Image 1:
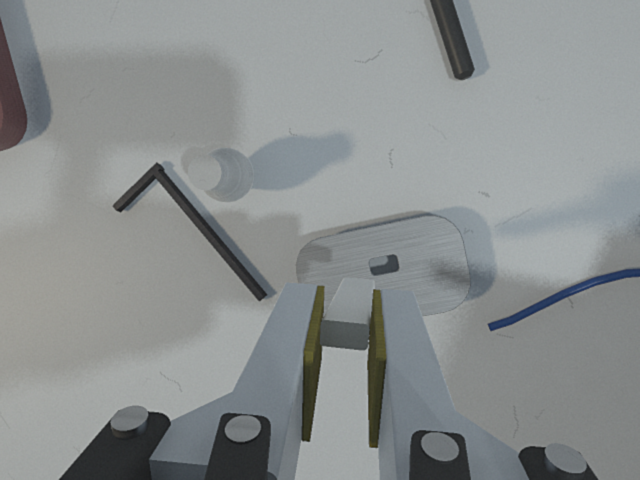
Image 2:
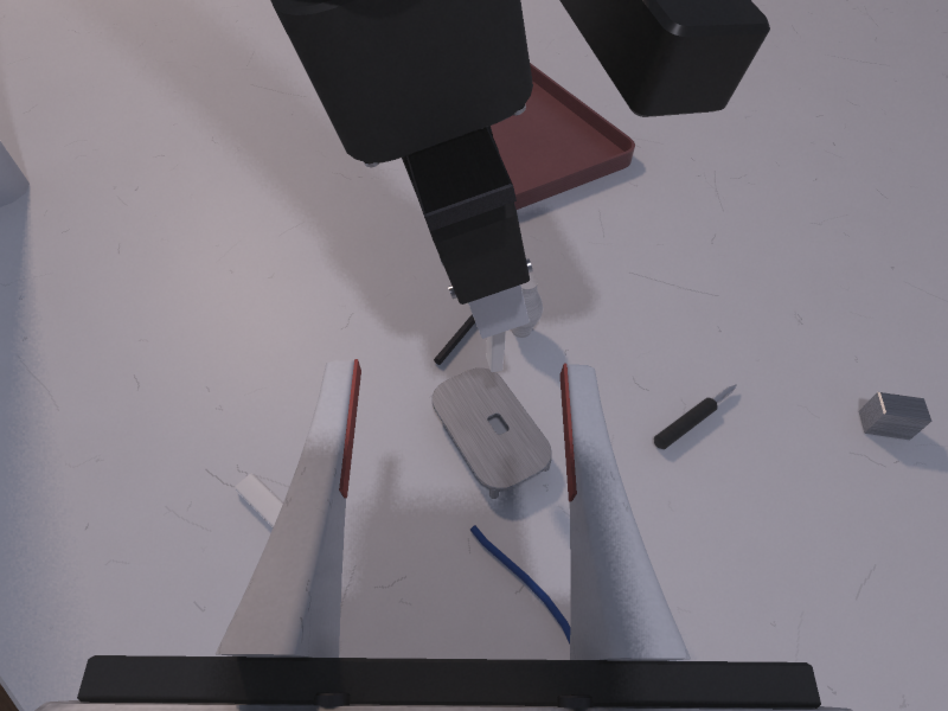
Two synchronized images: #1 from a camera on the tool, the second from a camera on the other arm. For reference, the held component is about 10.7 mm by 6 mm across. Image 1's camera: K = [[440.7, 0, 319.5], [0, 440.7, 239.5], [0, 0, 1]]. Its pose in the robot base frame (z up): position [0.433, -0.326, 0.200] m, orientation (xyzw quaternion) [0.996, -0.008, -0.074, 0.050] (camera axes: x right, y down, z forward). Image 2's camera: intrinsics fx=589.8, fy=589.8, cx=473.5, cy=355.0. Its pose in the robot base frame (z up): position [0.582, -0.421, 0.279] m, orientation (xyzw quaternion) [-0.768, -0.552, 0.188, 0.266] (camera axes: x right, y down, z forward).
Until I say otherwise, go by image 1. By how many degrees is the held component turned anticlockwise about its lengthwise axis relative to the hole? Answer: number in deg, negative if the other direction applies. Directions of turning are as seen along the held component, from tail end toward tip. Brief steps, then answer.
Across its tip, its midline runs from [342, 285] to [374, 288]
Matched to the hole, that would run from [342, 290] to [374, 284]
So it's rolled about 16° clockwise
Answer: -16
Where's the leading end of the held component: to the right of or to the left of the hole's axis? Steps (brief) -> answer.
Tip at [358, 287], hole at [384, 265]
Gap along the axis ≈ 42.6 mm
Pushed straight in, it lands at [364, 266]
Its miss has a component of 19.9 px to the left
Scale that way ≈ 2.35 px/mm
Offset = 19.9 / 2.35 = 8.5 mm
Answer: Left
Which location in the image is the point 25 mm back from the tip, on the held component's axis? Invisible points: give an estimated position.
[352, 305]
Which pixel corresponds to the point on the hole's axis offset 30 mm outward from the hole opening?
[383, 278]
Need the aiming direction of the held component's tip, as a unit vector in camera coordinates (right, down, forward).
[0.14, -0.09, 0.99]
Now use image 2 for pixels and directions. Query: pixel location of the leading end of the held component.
[494, 362]
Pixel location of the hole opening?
[498, 423]
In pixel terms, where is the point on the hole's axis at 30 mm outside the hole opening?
[500, 391]
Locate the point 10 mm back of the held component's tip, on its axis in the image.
[495, 349]
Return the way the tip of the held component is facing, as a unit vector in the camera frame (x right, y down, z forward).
[-0.01, 0.62, 0.79]
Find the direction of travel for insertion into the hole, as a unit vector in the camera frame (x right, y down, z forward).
[-0.01, 0.62, 0.79]
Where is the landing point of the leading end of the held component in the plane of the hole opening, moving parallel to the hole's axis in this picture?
[491, 411]
